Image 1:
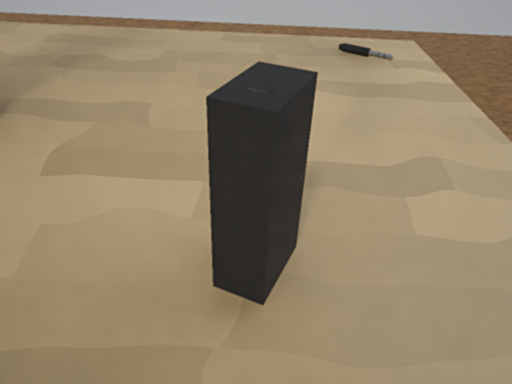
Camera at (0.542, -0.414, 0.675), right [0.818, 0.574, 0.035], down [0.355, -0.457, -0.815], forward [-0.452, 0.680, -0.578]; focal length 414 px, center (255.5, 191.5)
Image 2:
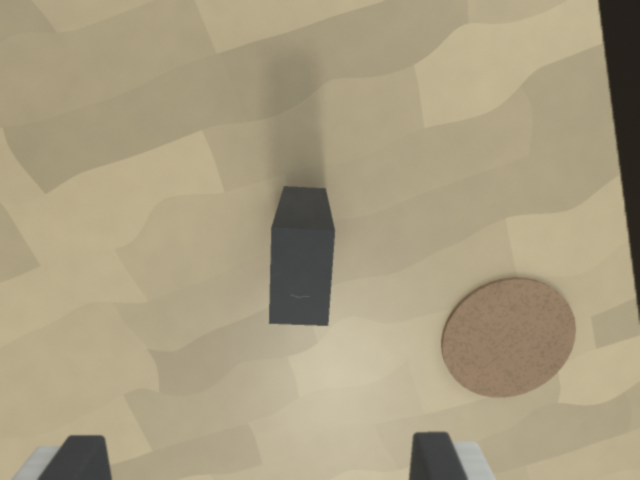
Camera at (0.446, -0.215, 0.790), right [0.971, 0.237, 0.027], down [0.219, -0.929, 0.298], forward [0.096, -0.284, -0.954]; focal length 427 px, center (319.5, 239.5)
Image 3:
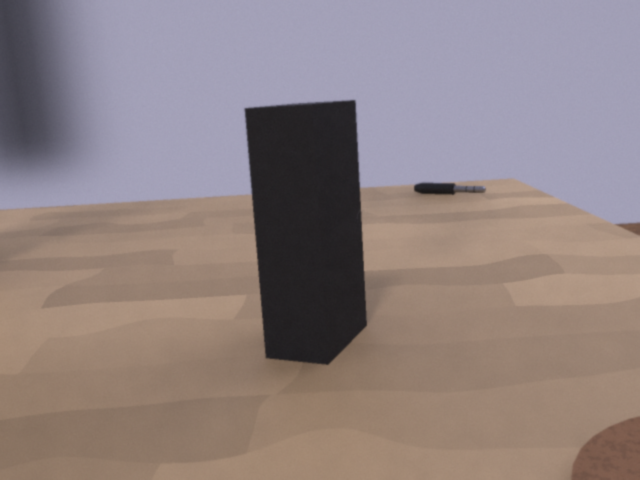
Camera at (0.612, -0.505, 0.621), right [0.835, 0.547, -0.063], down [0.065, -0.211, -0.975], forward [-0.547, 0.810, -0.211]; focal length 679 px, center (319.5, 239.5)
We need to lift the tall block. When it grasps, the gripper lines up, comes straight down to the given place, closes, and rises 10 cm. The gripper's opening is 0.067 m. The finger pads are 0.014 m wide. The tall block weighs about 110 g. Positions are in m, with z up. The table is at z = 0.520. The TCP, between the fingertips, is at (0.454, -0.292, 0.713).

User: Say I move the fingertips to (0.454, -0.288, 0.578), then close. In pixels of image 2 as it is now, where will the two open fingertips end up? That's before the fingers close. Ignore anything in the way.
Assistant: (226, 251) and (354, 252)

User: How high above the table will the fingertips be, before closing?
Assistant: 0.058 m

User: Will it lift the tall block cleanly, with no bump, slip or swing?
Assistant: Yes

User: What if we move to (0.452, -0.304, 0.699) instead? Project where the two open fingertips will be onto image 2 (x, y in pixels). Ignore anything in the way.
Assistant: (121, 460) and (378, 457)

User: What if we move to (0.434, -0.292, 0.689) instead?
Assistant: (75, 383) and (323, 382)

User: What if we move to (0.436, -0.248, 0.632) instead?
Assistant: (170, 190) and (350, 191)

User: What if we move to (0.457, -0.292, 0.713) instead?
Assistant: (126, 467) and (424, 464)

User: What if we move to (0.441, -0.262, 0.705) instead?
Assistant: (80, 319) and (386, 319)
